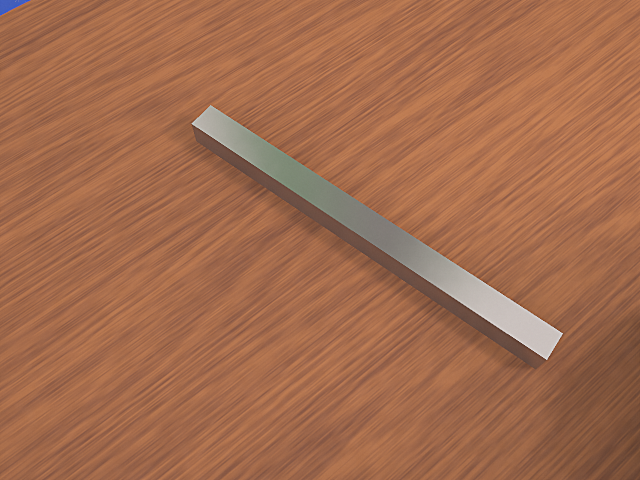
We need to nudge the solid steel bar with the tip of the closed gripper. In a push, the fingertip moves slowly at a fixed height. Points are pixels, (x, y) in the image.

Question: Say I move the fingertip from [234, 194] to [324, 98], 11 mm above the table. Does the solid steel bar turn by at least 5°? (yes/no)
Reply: yes
